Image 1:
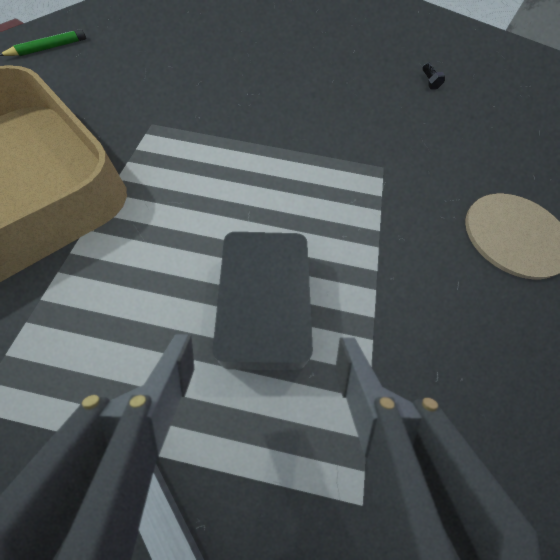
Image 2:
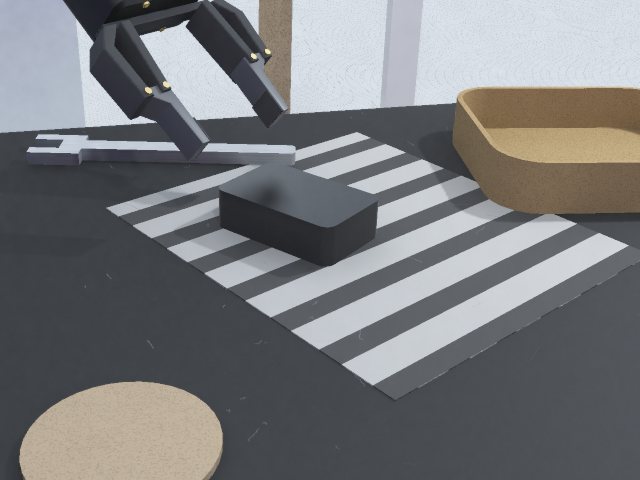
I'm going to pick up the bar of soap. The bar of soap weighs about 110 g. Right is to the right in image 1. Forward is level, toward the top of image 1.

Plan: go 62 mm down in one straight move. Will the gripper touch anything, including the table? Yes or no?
Yes
